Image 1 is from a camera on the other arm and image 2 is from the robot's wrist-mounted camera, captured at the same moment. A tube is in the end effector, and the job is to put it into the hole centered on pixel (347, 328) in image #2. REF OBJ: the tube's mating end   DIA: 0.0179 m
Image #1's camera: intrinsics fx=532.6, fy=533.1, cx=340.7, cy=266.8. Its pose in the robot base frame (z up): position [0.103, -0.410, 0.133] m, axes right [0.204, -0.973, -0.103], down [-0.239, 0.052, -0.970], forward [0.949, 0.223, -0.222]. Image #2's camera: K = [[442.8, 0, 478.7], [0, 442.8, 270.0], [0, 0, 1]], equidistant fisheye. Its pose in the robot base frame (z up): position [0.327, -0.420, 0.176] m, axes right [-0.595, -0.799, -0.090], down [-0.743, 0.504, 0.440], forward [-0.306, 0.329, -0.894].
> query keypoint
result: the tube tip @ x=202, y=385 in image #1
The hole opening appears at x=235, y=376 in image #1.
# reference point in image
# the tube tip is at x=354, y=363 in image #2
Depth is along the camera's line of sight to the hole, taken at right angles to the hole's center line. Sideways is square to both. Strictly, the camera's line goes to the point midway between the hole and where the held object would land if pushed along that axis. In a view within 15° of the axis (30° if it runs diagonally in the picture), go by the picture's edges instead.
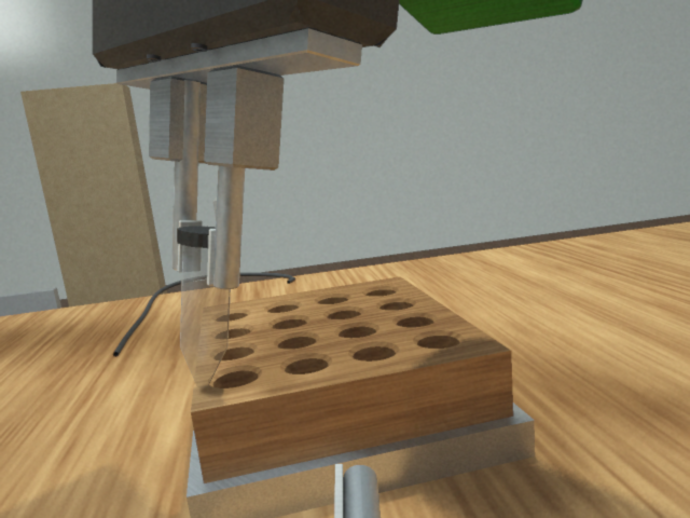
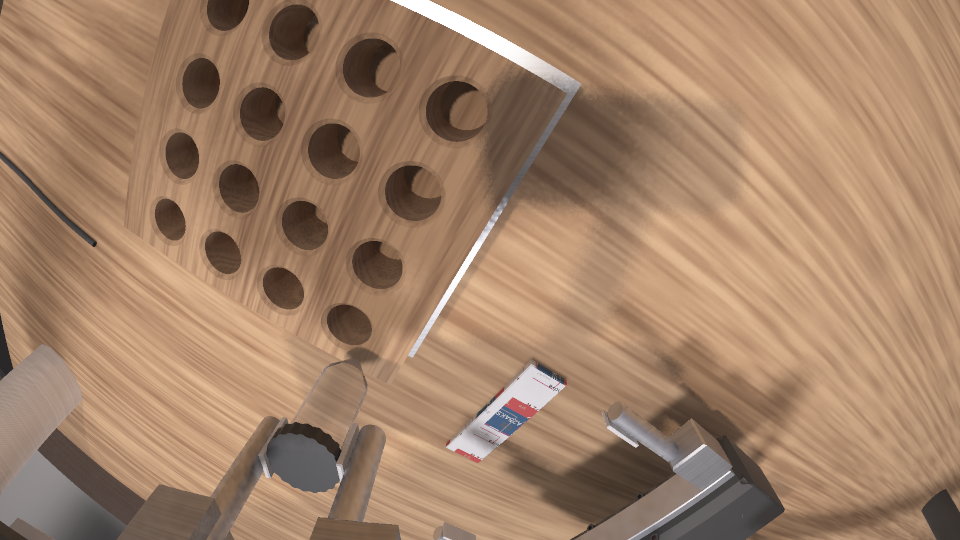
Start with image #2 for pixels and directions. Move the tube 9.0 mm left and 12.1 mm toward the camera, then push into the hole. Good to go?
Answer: No. Swing the tube's tail end 11 degrees away from the camera, pivoting on its leading end. Then make that move, and slide it straight in.
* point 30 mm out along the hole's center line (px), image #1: x=224, y=306
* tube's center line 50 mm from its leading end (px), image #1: x=207, y=259
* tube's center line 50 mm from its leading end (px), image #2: x=314, y=440
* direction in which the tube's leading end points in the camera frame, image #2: [0.00, -0.28, 0.96]
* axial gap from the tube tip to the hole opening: 2.1 mm
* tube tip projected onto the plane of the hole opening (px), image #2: x=356, y=359
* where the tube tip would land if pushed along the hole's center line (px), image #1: x=203, y=390
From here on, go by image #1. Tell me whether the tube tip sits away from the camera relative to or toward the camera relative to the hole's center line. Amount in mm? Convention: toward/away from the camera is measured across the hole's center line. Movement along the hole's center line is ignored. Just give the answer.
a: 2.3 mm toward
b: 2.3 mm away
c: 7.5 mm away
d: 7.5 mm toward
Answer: d
